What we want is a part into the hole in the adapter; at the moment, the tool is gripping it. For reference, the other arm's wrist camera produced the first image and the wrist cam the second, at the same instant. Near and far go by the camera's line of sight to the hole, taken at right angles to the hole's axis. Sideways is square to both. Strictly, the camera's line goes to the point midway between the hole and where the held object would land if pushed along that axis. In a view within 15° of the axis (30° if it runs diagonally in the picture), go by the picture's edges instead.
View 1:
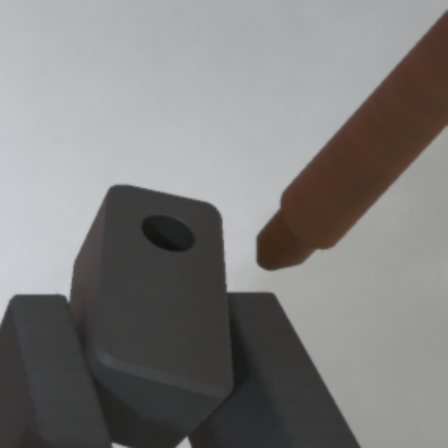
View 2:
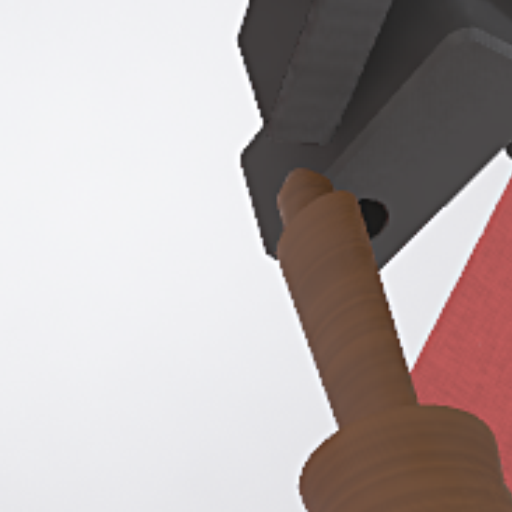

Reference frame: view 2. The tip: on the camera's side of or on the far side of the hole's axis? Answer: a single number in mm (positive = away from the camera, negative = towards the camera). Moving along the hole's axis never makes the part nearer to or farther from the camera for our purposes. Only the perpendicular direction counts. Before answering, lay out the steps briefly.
View 2: tip at (299, 177), hole at (356, 224)
View 1: tip at (266, 262), hole at (168, 232)
Let g be the gap along the axis, d the offset away from view 2's camera, and s the offset to the right in view 2
s ≈ -3.8 mm
In view 2 it looks -6.4 mm out along the axis: 0.69 g + 0.73 d + 0.01 s = -6.4
In view 1 it looks 10.7 mm across the axis (right is positive): -0.96 d - 0.29 s = 10.7
Solving: g = 1.4 mm, d = -10.0 mm
=> -10.0
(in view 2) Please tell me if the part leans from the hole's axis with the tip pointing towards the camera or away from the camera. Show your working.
If it were straight, the part would be seen about 41° from end-on
It's seen about 38° from end-on
Its rear end leans 41 - 38 = 3° towards the camera, so its tip points away from the camera
=> Away
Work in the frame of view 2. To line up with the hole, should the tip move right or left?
Right
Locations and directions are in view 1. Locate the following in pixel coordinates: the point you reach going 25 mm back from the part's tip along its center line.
(424, 91)
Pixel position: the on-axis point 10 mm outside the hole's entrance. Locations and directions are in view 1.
(204, 173)
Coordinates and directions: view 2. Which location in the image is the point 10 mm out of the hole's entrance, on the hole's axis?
(379, 289)
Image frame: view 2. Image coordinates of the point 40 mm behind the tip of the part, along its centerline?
(399, 480)
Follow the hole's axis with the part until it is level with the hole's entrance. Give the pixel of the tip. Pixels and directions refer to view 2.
(296, 168)
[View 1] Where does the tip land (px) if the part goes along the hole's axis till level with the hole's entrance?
(260, 270)
